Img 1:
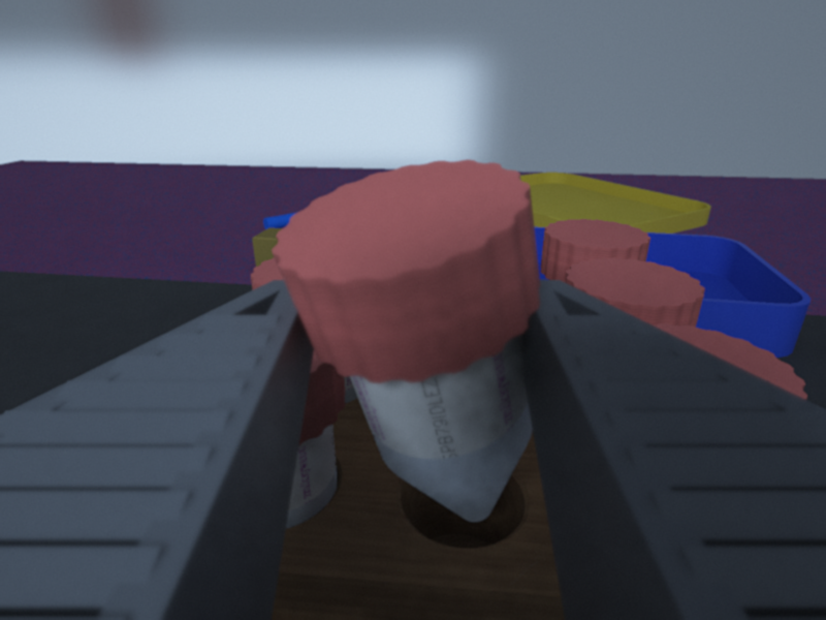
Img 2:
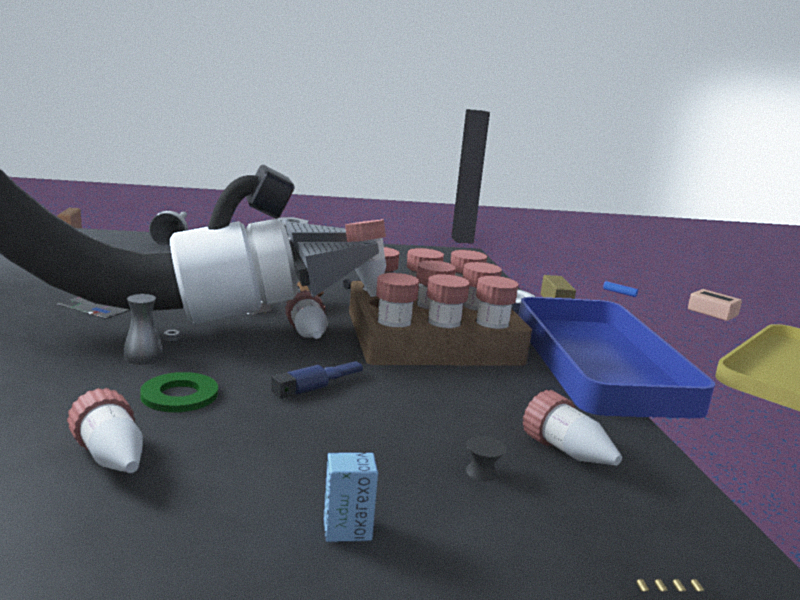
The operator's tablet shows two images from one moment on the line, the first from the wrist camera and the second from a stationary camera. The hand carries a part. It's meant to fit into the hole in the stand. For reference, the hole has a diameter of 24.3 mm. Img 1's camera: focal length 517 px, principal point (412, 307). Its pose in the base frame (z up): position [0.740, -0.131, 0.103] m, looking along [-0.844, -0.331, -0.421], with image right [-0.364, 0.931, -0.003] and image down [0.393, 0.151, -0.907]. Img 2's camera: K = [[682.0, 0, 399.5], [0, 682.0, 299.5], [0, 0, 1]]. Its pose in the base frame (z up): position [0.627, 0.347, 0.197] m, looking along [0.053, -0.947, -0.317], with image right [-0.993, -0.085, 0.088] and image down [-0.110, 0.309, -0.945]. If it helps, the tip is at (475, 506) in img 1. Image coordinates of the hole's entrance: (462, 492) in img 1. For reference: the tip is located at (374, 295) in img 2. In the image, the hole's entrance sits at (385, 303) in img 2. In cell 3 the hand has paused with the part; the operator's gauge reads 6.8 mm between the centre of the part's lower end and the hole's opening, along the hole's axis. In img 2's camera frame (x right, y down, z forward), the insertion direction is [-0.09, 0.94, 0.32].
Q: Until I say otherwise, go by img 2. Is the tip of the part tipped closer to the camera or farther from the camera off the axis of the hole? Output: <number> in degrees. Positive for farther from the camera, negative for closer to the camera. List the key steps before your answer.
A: If it were straight, the part would be seen about 72° from end-on
It's seen about 82° from end-on
Its top leans 82 - 72 = 10° farther from the camera, so its tip points closer to the camera
So: -10
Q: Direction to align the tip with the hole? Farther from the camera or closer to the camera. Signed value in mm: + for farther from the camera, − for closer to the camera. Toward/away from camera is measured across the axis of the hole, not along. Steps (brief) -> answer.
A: Img 2: tip at (374, 295), hole at (385, 303)
Img 1: tip at (475, 506), hole at (462, 492)
Let g be the gap along the axis, d the offset away from img 2's camera, and s the offset to the right in img 2
s ≈ -9.3 mm
In img 2 it looks 5.1 mm out along the axis: 0.95 g + 0.32 d = 5.1
In img 1 it looks 2.3 mm across the axis (right is positive): -0.99 d + 0.16 s = 2.3
Solving: g = 6.7 mm, d = -3.8 mm
So: +3.8
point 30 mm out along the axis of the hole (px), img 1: (469, 360)
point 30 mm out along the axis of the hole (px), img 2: (389, 266)
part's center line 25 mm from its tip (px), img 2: (370, 263)
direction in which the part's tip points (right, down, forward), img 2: [0.13, 0.98, 0.15]
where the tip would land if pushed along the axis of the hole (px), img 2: (373, 304)
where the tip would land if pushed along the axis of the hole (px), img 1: (473, 534)
